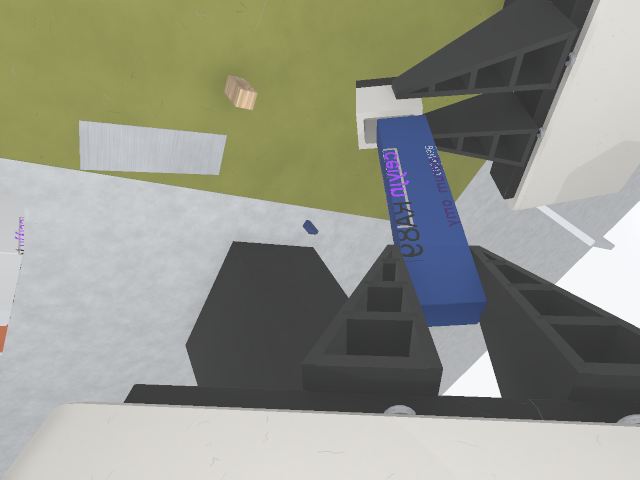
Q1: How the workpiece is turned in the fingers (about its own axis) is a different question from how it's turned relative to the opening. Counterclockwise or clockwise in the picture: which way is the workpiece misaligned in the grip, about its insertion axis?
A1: counterclockwise
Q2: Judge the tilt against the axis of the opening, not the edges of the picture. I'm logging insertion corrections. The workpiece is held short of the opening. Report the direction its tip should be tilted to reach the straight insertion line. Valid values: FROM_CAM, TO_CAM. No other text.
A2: TO_CAM
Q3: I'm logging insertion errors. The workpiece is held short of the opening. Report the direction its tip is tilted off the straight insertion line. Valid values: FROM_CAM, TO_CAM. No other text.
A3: FROM_CAM
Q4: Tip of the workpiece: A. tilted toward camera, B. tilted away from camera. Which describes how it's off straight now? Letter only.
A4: B
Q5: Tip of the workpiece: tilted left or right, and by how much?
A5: Left by 5°
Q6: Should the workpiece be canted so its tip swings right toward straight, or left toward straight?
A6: Right
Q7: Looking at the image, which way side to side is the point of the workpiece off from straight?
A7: Left
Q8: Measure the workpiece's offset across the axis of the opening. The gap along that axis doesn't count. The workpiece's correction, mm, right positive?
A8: -4.5 mm
